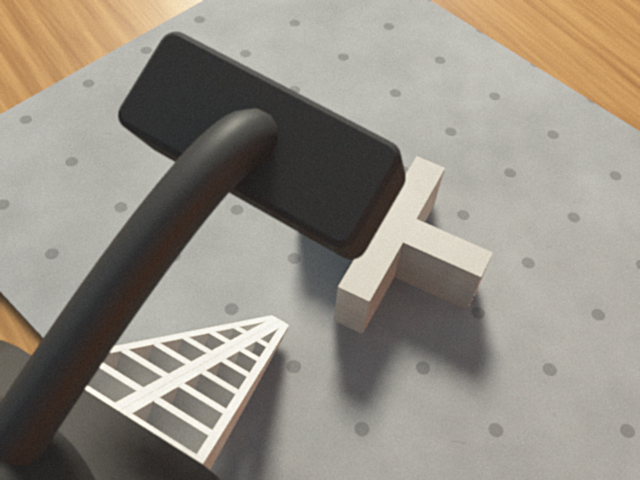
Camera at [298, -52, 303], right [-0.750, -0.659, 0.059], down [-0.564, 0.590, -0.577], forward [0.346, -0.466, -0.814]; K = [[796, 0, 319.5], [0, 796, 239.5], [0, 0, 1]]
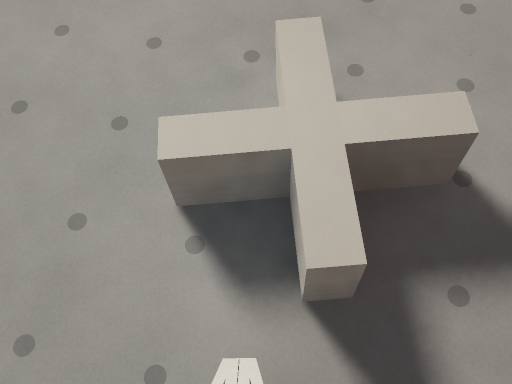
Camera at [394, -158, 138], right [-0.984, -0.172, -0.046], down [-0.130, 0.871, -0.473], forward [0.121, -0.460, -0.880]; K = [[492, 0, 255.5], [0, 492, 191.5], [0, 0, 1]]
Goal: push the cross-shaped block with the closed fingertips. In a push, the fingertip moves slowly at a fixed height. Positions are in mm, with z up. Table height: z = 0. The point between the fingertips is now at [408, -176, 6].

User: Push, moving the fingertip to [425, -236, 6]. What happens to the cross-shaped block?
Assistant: It slides, and turns clockwise by about 15° (seen from above).
